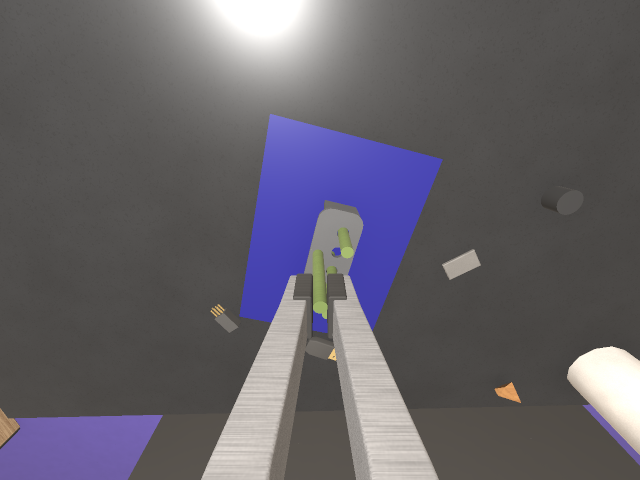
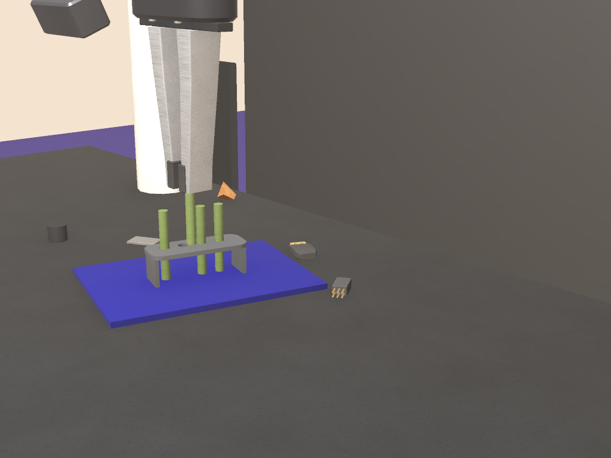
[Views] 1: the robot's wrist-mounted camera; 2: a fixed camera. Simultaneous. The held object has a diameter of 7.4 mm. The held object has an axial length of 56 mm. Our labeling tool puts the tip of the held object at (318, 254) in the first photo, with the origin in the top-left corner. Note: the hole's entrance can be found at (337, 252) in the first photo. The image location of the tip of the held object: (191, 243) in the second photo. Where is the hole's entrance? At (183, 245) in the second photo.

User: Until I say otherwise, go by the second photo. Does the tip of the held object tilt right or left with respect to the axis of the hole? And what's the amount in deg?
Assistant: 0 degrees
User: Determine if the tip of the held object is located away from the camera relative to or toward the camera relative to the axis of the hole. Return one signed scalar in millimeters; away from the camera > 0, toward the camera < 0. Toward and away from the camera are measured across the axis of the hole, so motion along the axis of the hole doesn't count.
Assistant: -12
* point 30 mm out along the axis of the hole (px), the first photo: (340, 274)
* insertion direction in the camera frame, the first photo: [0.00, -0.39, 0.92]
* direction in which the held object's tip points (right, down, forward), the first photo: [-0.03, -0.41, 0.91]
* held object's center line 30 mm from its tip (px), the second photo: (190, 206)
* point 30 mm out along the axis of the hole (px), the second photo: (181, 208)
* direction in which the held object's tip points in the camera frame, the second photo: [-0.01, 0.97, 0.26]
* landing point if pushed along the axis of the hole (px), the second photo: (191, 249)
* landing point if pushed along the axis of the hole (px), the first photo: (318, 251)
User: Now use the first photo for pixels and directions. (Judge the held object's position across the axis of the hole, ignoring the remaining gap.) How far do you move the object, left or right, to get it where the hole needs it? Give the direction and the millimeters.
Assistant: 13 mm right
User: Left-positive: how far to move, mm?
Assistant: -13 mm
